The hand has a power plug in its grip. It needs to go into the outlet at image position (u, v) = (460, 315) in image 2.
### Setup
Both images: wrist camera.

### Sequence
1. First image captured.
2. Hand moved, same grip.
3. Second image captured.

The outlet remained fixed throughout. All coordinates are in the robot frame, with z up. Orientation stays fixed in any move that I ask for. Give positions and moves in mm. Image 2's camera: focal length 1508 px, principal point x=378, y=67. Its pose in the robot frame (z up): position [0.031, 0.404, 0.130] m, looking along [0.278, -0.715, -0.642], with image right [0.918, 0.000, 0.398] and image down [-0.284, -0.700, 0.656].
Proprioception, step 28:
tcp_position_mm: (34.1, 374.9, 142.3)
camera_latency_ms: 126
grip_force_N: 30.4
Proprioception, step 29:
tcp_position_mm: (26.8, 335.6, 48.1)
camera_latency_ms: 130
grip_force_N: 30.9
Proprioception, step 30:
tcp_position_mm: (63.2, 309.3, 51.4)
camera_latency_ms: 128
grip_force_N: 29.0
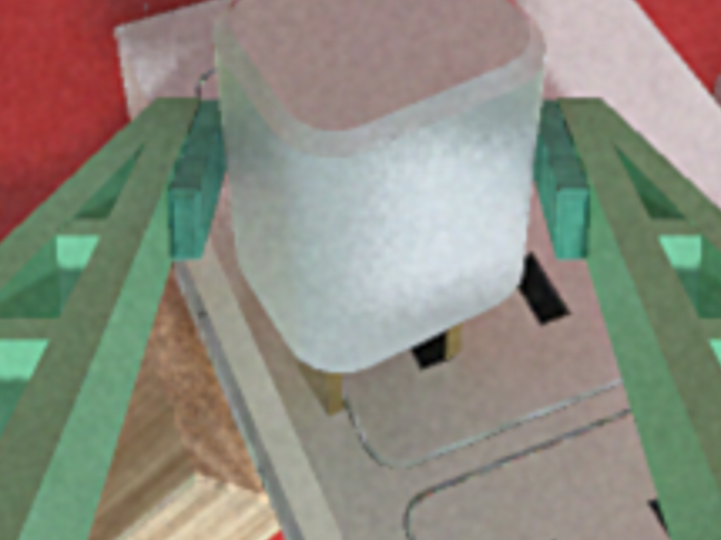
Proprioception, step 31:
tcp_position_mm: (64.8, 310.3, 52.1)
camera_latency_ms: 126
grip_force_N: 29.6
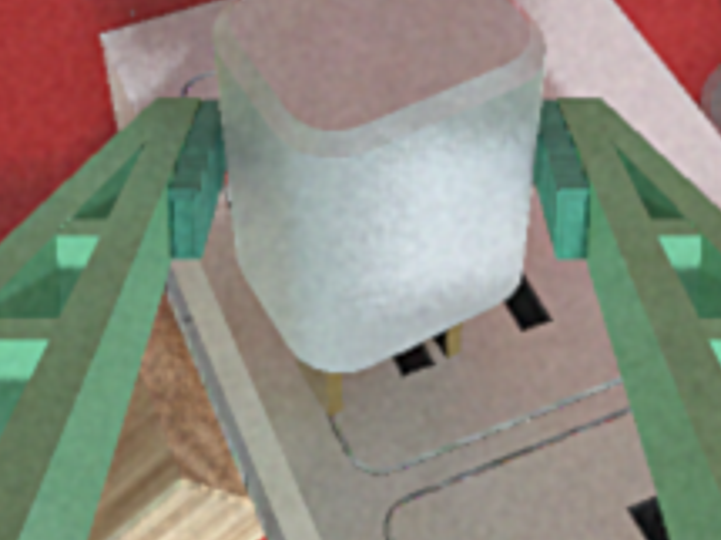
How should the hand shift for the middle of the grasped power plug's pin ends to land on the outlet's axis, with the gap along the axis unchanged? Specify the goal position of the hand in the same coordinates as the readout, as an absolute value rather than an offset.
(74.6, 310.3, 49.7)
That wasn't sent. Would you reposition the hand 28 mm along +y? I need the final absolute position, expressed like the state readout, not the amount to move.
(64.8, 338.3, 52.1)
